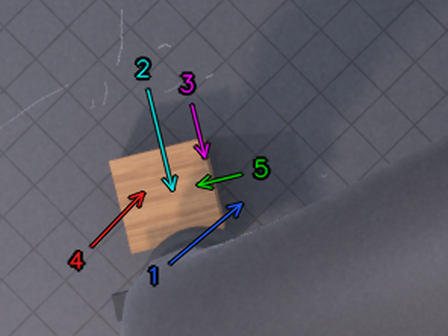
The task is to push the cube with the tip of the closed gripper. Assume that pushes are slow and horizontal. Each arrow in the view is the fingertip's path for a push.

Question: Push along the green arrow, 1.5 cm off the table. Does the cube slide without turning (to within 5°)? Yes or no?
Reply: Yes

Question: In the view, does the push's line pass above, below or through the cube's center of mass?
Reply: Through it

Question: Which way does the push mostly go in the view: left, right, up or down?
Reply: left
